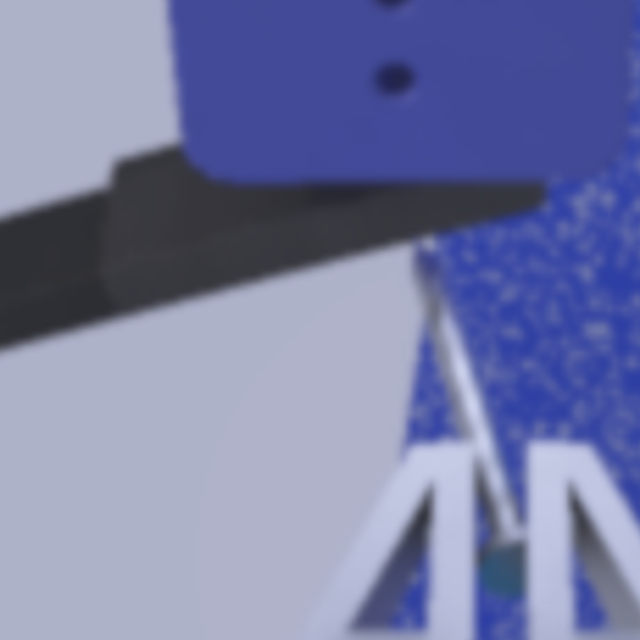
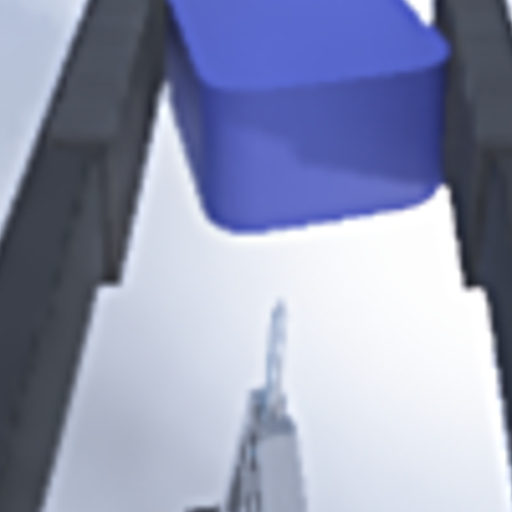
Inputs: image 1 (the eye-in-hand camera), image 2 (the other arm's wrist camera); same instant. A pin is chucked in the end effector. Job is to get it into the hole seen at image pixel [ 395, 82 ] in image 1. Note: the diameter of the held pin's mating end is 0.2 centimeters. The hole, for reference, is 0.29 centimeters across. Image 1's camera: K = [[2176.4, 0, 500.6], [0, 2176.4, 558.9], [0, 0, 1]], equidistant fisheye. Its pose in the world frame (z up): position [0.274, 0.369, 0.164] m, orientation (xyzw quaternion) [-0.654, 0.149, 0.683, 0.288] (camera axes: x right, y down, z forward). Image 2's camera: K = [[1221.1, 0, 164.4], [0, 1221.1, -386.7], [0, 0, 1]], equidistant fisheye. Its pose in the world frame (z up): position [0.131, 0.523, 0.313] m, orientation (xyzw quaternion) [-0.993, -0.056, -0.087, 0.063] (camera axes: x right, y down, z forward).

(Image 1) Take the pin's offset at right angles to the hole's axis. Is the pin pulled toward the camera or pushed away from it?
pulled

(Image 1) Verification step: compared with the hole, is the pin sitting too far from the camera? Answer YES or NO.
NO

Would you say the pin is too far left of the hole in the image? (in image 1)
No

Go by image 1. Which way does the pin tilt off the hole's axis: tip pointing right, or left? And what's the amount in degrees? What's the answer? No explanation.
12° left

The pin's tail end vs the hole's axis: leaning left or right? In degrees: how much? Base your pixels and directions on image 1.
12° right

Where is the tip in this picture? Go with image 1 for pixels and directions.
(417, 240)

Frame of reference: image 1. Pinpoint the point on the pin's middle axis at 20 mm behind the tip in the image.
(479, 439)

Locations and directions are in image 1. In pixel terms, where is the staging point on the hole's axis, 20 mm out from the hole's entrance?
(384, 241)

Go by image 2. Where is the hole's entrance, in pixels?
(272, 149)

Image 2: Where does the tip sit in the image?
(281, 298)

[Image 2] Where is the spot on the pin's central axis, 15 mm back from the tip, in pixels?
(273, 376)

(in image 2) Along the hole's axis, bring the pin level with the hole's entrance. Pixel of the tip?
(281, 136)

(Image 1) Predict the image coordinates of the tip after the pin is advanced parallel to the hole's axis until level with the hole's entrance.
(426, 66)
